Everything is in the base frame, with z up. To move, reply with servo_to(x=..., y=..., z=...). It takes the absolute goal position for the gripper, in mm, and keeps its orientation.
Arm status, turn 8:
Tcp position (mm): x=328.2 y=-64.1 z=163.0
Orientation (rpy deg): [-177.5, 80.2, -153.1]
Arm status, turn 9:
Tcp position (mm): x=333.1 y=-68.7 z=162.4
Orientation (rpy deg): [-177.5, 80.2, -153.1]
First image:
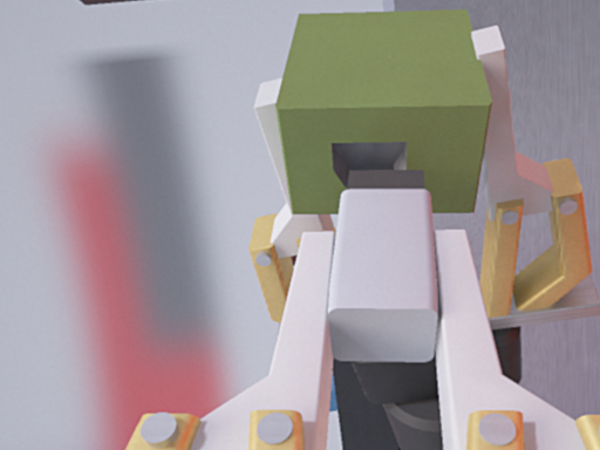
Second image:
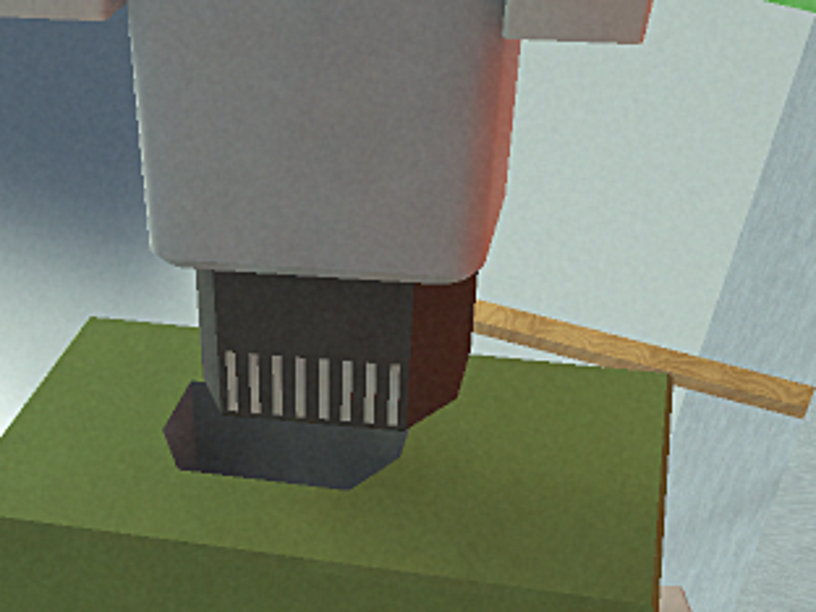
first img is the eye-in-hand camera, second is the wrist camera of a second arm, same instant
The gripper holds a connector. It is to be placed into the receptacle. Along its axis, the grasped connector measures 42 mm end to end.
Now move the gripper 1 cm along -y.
servo_to(x=333.1, y=-78.7, z=162.4)

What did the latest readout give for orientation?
[-177.5, 80.2, -153.1]
